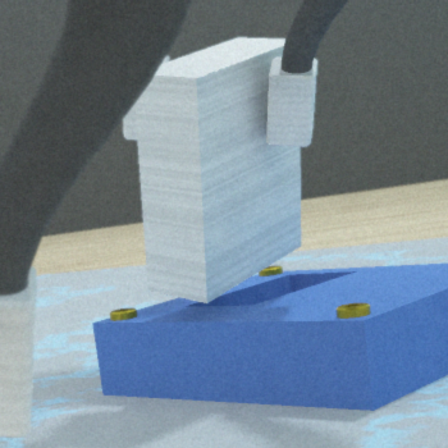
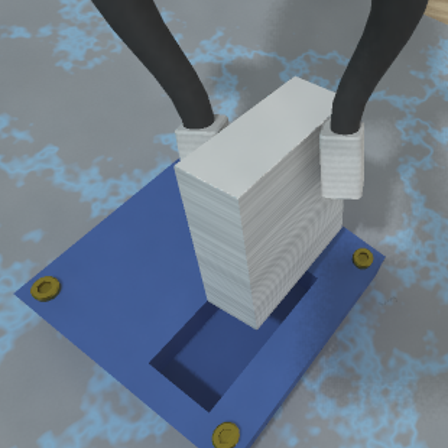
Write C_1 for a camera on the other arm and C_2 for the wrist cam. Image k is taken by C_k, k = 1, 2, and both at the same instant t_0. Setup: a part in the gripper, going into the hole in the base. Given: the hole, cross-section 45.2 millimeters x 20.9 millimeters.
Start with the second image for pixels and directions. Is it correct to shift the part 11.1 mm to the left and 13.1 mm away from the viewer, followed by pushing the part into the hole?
No. That move goes the wrong way. Tilt the part's top 4 degrees to the right and 15 degrees toward the viewer, pivoting on its leading end. Turn it 3 degrees clockwise, as seen from its top. Shift the part 11.1 mm to the left and 13.1 mm toward the viewer. Then guide it straight in.
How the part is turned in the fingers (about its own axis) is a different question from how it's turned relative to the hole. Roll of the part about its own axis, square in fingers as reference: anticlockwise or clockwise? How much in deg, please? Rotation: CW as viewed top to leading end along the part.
Clockwise, 27 degrees
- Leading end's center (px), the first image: [227, 268]
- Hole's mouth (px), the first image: [272, 288]
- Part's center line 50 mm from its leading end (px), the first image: [218, 57]
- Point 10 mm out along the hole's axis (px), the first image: [267, 249]
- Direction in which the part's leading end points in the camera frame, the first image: [0.11, 0.91, 0.41]
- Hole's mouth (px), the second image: [239, 317]
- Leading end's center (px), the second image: [280, 261]
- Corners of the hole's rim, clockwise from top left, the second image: [265, 239], [318, 278], [209, 412], [148, 363]
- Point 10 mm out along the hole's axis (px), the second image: [238, 307]
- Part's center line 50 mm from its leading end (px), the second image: [270, 129]
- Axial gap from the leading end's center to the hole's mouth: 8.2 mm
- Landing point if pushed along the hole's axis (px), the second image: [279, 271]
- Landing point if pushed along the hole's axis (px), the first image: [231, 301]
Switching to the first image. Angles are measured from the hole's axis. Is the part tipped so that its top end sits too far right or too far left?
right
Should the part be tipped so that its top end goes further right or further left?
left
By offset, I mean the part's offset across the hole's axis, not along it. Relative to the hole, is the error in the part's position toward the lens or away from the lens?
Toward the lens
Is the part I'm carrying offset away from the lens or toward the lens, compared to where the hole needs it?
It's offset toward the lens.
